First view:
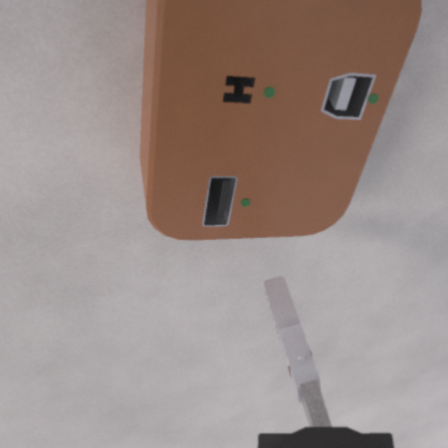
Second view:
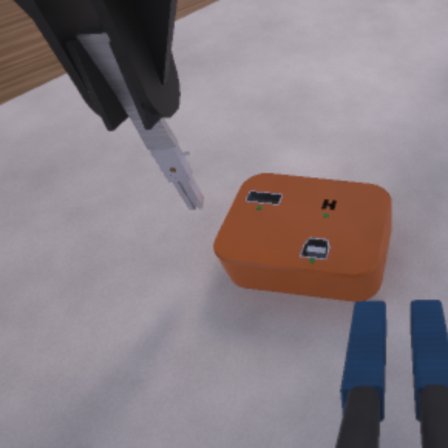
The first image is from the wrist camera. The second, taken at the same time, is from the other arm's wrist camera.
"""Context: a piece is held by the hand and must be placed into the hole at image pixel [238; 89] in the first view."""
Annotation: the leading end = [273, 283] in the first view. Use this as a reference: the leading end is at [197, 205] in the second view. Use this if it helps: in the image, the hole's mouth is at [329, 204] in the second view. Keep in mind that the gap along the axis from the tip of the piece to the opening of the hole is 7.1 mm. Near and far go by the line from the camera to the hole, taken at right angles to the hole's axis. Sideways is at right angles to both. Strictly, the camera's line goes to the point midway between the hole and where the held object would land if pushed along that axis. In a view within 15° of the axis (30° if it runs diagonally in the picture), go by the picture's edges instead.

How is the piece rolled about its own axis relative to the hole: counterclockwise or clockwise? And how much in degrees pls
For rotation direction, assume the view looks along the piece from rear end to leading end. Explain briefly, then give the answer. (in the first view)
Across its leading end, its midline runs from [265, 285] to [281, 281]
Matched to the hole, that would run from [265, 283] to [281, 282]
So it's rolled about 17° counterclockwise
Answer: Counterclockwise, 17°

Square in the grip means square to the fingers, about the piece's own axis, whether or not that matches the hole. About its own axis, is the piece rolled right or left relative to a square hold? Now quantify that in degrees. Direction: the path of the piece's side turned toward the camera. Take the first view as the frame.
Left, 5°

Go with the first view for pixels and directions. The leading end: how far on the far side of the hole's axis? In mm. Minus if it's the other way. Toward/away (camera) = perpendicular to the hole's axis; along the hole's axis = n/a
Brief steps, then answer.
The first view: leading end at [273, 283], hole at [238, 89]
The second view: leading end at [197, 205], hole at [329, 204]
Let g be the gap along the axis, d the offset away from the first view's camera, and s the offset to the right in the first view
s ≈ -5.9 mm
In the first view it looks 40.3 mm out along the axis: 0.53 g + 0.85 d + 0.05 s = 40.3
In the second view it looks 6.8 mm out along the axis: 0.68 g - 0.05 d - 0.73 s = 6.8
Solving: g = 6.9 mm, d = 43.5 mm
Answer: 43.5

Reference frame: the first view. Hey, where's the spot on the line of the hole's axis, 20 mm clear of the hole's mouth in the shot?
[268, 162]

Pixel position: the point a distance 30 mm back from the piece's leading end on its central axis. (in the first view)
[315, 411]

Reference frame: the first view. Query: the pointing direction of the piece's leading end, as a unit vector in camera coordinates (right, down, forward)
[-0.27, -0.68, 0.68]

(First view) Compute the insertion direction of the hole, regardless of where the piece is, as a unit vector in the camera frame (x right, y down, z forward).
[-0.27, -0.68, 0.68]

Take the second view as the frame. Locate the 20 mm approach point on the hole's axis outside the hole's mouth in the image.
[321, 163]

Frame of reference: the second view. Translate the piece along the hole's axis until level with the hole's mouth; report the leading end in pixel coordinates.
[205, 219]

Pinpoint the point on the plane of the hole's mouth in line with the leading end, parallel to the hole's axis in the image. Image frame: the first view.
[265, 259]
